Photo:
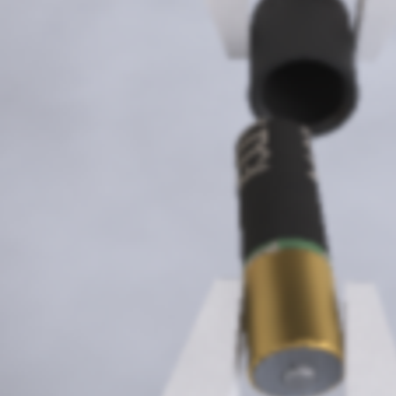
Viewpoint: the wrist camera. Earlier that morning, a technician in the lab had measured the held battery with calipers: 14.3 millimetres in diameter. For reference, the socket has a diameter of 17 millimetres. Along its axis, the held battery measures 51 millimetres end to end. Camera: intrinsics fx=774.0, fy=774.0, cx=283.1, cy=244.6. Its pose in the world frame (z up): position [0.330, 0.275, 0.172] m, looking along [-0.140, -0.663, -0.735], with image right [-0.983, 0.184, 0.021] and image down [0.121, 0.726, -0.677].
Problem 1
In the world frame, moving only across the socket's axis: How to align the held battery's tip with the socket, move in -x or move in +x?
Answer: -x
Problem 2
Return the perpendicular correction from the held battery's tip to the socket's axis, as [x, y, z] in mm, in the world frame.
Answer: [-6.0, 1.0, -1.3]
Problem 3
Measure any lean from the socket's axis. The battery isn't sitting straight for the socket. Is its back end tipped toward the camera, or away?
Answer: Toward
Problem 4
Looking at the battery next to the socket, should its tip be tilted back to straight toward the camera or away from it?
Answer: Its tip should be tilted back toward the camera.
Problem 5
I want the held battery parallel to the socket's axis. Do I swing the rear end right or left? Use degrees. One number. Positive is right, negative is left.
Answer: -4.1
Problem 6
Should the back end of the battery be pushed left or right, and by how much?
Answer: Left, 4.1°
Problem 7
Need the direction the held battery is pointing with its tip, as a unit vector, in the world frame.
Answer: [-0.10, -0.99, -0.01]
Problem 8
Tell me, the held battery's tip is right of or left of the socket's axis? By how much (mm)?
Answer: left, 6.0 mm
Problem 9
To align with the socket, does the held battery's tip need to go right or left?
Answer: right
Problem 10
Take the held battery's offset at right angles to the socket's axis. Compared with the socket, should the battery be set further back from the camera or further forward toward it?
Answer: Further back
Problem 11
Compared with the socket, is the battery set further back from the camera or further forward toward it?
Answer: Further forward
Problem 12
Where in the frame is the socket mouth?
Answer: [303, 98]
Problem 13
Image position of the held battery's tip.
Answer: [273, 147]
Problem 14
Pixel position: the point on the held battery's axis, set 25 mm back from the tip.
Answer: [284, 245]
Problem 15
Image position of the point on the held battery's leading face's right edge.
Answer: [311, 144]
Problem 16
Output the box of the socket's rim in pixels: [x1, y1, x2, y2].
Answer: [261, 64, 345, 130]
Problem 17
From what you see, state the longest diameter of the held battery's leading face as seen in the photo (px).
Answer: 77 px
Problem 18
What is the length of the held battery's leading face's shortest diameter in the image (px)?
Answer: 59 px
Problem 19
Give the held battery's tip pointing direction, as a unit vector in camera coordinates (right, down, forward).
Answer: [-0.08, -0.73, 0.68]
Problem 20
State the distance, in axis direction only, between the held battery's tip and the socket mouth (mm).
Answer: 15.5 mm
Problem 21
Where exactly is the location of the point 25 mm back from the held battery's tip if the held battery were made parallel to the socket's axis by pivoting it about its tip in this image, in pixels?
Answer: [273, 253]
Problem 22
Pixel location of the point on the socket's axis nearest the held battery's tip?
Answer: [305, 153]
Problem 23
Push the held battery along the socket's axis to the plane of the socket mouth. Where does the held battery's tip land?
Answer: [272, 93]
